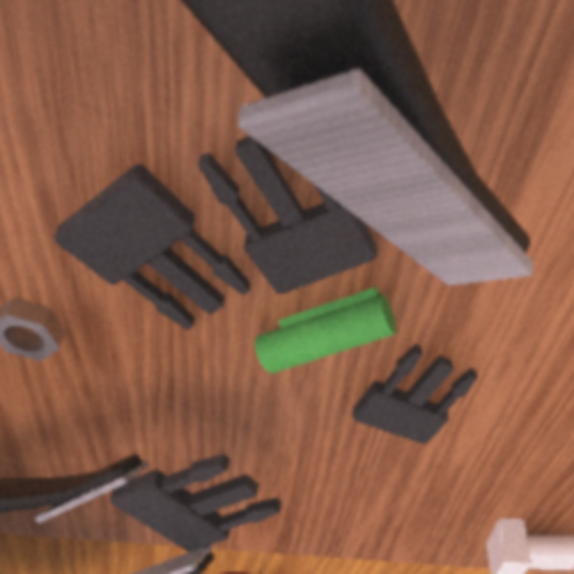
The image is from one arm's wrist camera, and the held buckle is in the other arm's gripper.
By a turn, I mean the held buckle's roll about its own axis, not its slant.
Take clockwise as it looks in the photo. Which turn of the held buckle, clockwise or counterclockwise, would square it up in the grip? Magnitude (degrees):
clockwise, 26 degrees
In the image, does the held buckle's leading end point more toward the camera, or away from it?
toward
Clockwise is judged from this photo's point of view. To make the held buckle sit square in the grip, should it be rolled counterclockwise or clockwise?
clockwise
